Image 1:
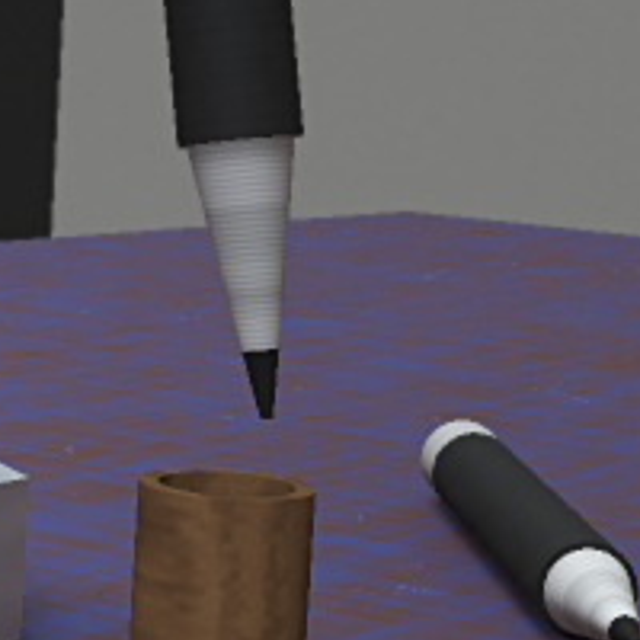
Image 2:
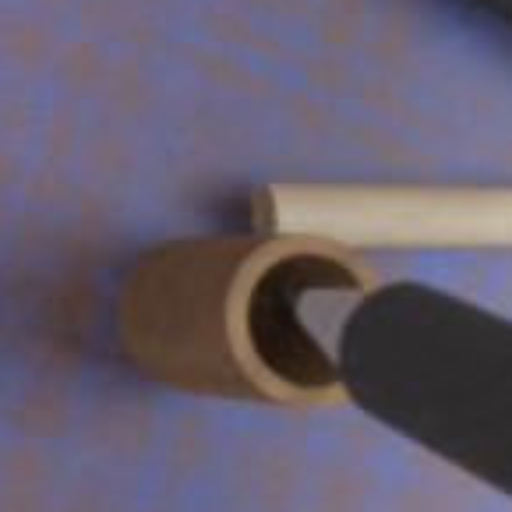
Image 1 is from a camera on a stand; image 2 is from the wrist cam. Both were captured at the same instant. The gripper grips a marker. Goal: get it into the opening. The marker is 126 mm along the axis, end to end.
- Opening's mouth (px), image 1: x=227, y=484
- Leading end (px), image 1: x=266, y=418
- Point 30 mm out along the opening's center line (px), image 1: x=245, y=185
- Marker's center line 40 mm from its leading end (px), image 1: x=229, y=25
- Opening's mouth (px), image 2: x=311, y=321
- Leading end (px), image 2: x=290, y=295
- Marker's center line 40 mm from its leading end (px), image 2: x=463, y=382
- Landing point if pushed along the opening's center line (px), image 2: x=264, y=295
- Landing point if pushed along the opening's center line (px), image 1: x=263, y=479

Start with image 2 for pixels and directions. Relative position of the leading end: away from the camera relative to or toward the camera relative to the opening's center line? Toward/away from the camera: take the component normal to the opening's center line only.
Toward

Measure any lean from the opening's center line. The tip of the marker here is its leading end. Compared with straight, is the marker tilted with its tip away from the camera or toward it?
It's tilted with its tip away from the camera.

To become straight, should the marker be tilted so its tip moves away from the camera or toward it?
It should be tilted so its tip moves toward the camera.
